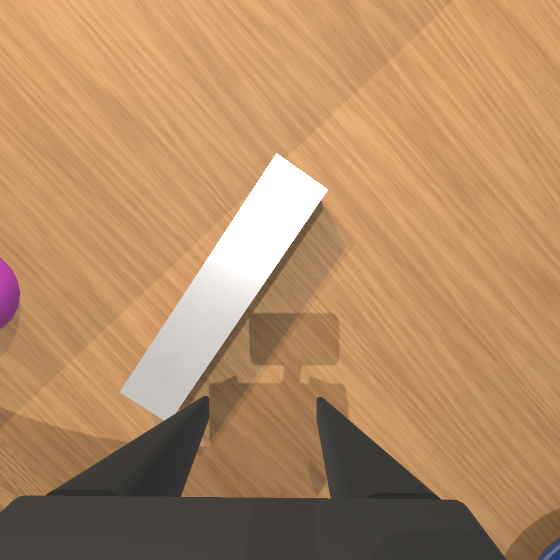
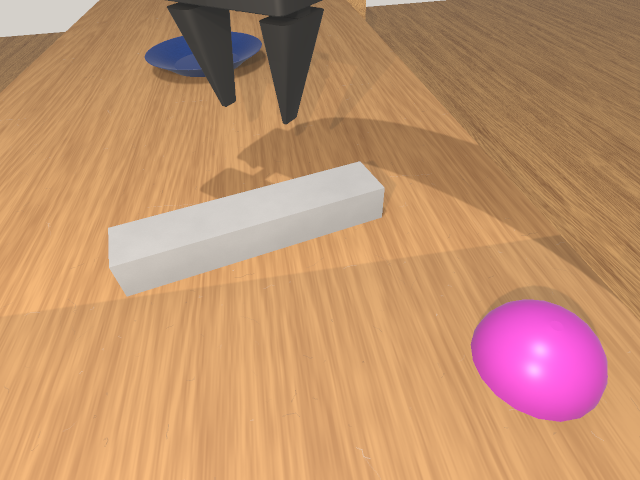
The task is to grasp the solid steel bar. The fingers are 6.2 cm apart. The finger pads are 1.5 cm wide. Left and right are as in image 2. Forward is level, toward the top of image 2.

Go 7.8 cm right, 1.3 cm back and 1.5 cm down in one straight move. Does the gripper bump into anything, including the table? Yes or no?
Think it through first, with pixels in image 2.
Path of the gripper's tip: [258, 112] to [352, 133]
Height above the table: 7.7 cm to 6.2 cm
Nothing is in the way.
Answer: No
